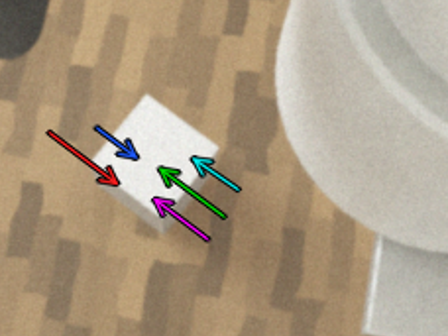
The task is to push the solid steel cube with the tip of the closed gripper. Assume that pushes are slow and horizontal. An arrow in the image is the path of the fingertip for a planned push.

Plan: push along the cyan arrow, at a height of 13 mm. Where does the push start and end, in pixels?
From (238, 189) to (194, 159)

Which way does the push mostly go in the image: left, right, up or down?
left

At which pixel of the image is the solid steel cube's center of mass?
(155, 167)

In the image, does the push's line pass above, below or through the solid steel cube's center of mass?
Above it

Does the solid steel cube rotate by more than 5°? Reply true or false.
true
